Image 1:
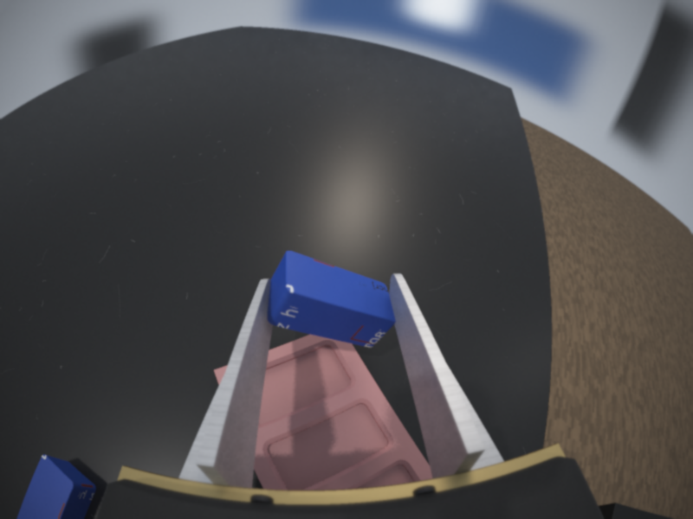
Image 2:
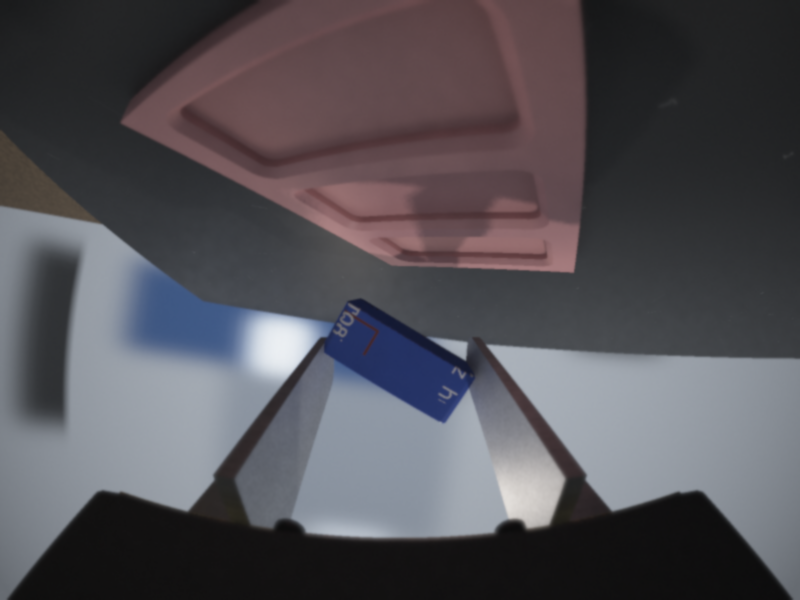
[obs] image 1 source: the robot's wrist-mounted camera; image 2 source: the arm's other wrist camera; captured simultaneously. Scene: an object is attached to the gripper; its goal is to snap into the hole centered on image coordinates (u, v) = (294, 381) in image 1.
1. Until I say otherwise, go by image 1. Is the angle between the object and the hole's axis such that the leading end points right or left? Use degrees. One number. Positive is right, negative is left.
-22

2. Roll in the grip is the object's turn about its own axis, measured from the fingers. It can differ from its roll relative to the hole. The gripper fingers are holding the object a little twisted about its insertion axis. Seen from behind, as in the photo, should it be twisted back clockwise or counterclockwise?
Clockwise

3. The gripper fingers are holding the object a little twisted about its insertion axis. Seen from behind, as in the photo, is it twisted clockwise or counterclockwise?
Counterclockwise

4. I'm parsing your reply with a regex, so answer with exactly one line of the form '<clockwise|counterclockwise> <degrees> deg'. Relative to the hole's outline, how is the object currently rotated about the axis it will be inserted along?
clockwise 24 deg

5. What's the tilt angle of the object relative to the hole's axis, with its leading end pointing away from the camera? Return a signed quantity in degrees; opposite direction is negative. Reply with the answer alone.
-14

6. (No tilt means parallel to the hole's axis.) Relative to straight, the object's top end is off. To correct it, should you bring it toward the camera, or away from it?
toward

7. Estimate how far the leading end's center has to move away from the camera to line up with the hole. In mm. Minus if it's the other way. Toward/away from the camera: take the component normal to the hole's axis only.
-23.4
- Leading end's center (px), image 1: [321, 316]
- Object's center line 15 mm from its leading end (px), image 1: [337, 295]
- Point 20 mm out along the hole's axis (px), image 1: [294, 367]
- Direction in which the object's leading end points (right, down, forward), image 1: [-0.51, 0.72, 0.48]
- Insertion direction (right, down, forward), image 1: [-0.14, 0.66, 0.74]
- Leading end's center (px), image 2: [413, 335]
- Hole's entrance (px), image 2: [463, 251]
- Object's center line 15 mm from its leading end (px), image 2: [393, 367]
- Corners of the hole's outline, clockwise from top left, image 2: [371, 239], [544, 240], [547, 265], [405, 260]
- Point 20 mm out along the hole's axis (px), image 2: [456, 312]
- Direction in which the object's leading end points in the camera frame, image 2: [0.51, -0.86, -0.09]
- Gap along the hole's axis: 28.0 mm
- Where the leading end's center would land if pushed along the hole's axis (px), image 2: [422, 262]
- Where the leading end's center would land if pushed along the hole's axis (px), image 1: [317, 342]

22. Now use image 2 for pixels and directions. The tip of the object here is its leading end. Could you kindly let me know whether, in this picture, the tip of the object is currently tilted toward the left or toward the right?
The tip is tilted toward the right.

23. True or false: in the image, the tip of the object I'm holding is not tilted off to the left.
True
